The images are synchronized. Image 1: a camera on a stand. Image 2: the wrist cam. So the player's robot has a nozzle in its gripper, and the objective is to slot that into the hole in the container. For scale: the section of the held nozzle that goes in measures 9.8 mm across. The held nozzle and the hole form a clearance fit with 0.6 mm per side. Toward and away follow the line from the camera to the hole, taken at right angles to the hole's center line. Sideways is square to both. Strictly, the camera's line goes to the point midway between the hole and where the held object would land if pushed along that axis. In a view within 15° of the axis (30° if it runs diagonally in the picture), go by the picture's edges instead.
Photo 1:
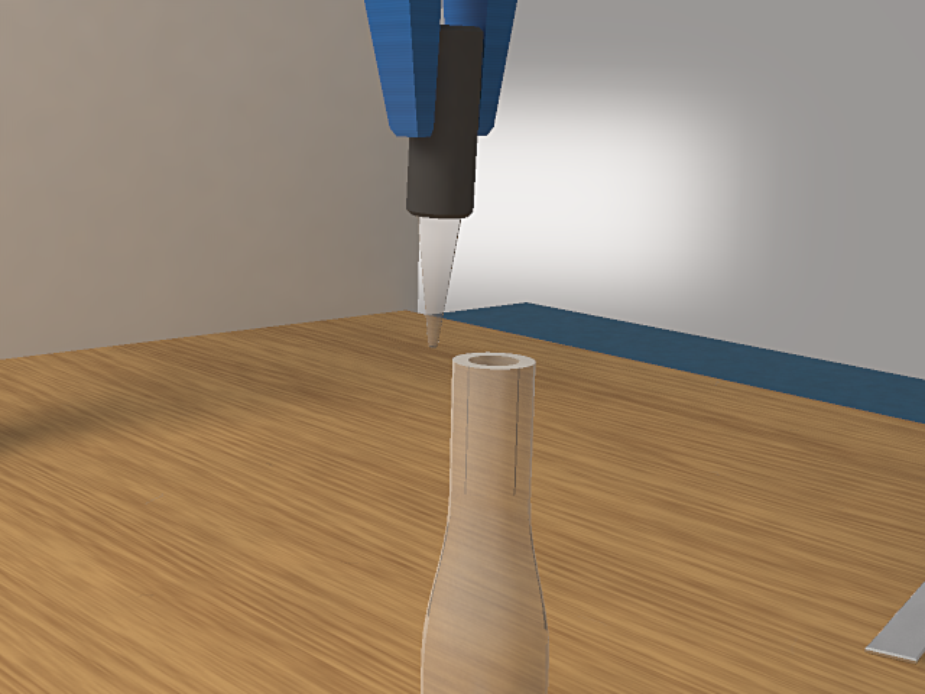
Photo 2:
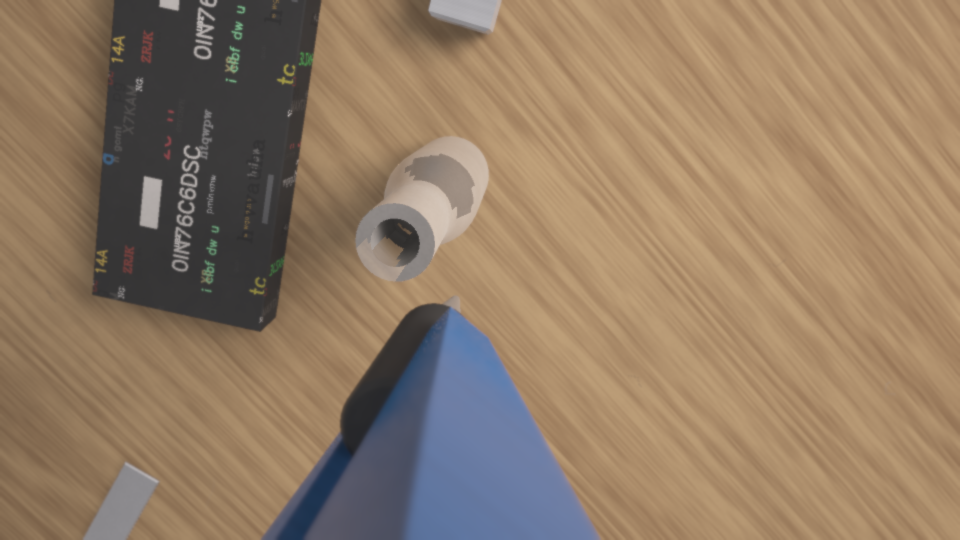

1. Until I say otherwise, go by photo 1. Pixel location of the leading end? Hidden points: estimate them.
(432, 346)
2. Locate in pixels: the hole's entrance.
(494, 360)
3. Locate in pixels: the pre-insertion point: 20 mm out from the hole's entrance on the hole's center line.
(496, 267)
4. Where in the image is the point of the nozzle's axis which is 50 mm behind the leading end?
(444, 119)
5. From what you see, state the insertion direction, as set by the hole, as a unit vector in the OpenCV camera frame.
[-0.03, 0.98, 0.19]
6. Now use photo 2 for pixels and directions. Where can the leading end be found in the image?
(455, 299)
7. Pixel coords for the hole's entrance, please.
(395, 242)
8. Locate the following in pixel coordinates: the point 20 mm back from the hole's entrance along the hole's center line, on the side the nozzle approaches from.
(377, 264)
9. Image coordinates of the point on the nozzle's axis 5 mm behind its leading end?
(452, 305)
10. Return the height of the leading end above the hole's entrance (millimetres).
0 mm
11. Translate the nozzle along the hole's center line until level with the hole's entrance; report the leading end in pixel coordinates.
(455, 299)
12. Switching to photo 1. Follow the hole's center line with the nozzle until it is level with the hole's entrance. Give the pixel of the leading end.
(432, 347)
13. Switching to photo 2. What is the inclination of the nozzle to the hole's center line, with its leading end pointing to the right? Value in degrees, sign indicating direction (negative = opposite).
+2
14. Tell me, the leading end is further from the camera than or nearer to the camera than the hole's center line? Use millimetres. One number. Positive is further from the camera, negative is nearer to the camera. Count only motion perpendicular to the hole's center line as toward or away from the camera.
+5
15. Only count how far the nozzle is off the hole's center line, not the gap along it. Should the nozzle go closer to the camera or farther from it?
Closer
